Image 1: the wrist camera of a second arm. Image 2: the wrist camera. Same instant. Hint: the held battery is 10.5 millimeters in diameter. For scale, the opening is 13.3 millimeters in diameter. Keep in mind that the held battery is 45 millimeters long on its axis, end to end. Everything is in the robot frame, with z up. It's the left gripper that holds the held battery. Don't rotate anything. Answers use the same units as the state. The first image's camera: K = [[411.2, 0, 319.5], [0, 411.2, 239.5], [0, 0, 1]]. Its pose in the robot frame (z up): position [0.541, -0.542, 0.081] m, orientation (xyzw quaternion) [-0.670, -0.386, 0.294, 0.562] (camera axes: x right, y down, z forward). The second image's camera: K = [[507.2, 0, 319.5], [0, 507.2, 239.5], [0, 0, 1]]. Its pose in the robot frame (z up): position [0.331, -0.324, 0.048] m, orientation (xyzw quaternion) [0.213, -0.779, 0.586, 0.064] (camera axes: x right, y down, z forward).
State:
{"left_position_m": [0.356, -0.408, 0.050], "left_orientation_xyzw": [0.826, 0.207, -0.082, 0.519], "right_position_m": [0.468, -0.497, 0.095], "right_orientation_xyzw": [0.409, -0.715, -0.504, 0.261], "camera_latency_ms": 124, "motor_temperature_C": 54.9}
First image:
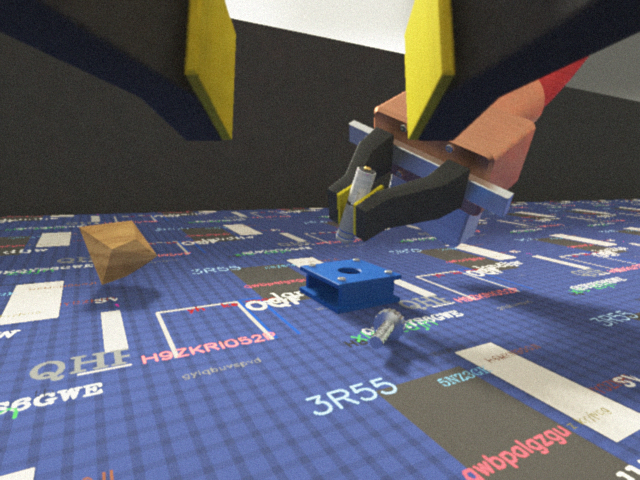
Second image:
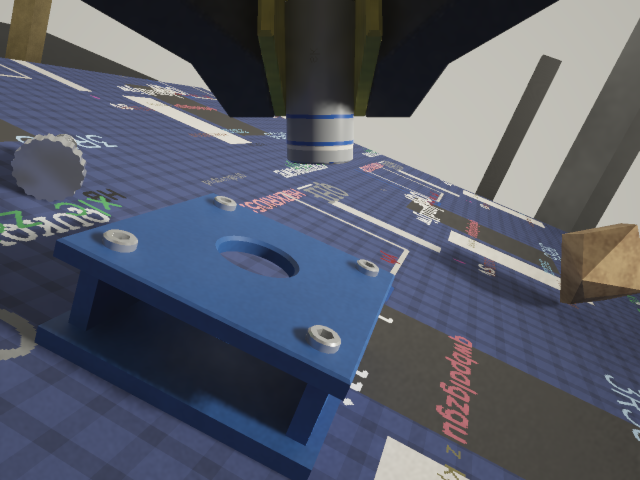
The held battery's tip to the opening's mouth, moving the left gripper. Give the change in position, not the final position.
[0.004, 0.002, -0.018]
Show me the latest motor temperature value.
54.9 C
